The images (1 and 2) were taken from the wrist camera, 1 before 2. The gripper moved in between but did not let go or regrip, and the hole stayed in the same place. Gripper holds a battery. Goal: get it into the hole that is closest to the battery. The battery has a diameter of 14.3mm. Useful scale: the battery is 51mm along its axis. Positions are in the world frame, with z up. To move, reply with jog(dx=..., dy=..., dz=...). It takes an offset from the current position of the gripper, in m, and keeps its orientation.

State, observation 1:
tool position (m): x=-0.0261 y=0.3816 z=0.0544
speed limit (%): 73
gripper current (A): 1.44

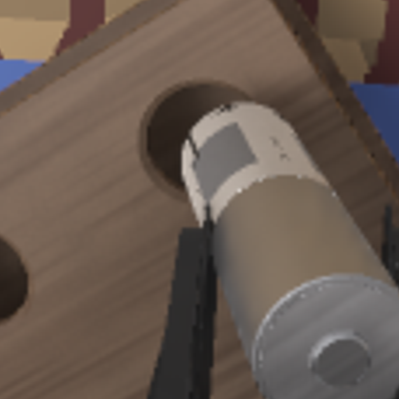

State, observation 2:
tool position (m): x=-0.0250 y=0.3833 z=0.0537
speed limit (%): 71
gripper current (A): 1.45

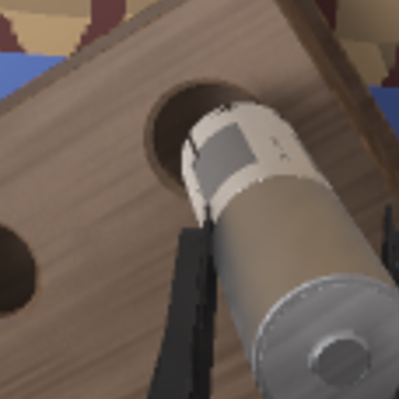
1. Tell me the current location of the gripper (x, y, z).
x=-0.0250 y=0.3833 z=0.0537
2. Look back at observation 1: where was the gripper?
x=-0.0261 y=0.3816 z=0.0544
